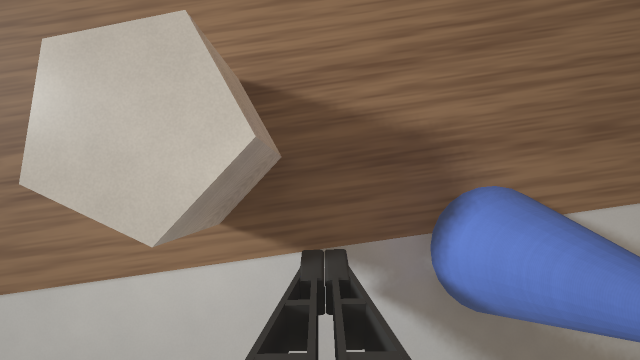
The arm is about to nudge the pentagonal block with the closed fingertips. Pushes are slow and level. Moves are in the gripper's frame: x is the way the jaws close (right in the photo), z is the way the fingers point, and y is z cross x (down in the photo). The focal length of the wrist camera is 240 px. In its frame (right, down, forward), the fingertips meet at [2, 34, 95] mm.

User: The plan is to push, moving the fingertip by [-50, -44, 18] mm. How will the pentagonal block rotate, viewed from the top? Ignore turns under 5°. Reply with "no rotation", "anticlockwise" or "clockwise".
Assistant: no rotation

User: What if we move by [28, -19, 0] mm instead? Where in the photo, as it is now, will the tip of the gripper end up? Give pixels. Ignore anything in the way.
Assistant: [399, 221]

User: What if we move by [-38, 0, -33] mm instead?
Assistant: [183, 353]

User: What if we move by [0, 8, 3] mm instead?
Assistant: [324, 276]
